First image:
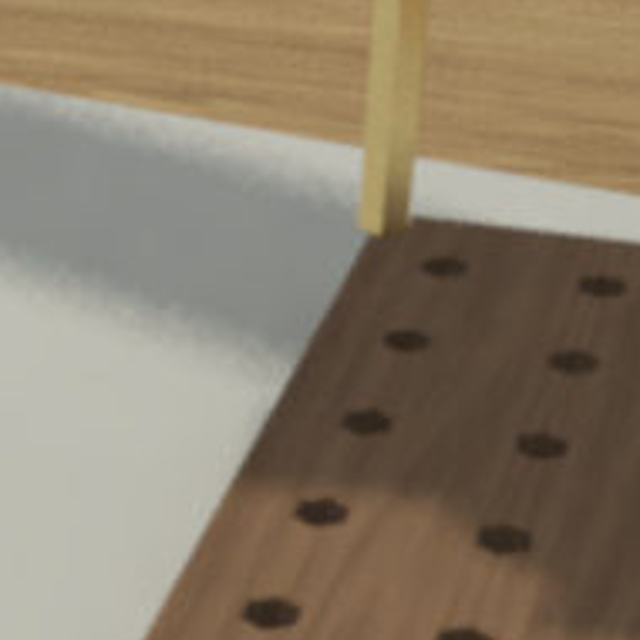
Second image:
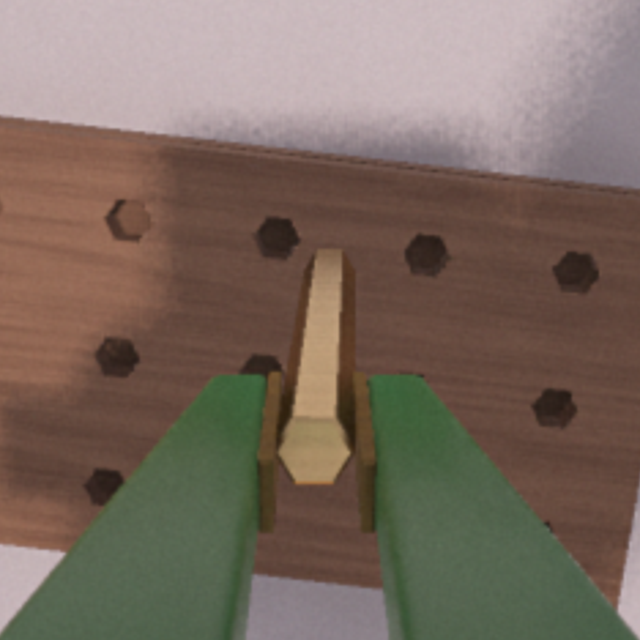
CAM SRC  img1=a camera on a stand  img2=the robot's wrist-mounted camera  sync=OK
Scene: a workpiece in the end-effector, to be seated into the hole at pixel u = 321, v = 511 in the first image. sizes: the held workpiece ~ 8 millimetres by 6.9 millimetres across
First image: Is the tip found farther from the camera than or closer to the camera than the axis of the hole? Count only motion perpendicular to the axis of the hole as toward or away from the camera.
farther

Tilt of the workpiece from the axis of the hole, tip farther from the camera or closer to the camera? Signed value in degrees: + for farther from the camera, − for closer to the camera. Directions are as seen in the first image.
0.0

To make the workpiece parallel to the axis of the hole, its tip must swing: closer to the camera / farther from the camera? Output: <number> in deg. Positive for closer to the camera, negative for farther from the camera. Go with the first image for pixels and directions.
0.0

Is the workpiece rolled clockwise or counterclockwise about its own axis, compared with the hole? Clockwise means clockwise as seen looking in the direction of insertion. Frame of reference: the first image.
counterclockwise

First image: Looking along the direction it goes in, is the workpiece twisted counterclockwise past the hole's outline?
Yes.

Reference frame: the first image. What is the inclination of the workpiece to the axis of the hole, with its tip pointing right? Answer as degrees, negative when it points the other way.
-1.3
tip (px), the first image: x=383, y=226
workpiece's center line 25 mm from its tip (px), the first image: x=398, y=48
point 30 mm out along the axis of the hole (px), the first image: x=330, y=305
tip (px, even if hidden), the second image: x=329, y=269
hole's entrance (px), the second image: x=127, y=221
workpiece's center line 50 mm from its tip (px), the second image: x=320, y=376
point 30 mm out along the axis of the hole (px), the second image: x=89, y=256
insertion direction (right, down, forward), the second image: [0.03, -0.19, 0.98]
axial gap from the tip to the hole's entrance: 25 mm
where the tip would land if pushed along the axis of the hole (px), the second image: x=332, y=238
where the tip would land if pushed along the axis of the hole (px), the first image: x=374, y=388

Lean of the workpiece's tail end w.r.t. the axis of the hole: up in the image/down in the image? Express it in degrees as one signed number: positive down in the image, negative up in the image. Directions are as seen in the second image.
1.3

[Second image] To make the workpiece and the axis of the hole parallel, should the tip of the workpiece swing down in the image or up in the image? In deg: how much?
down, 1.3°
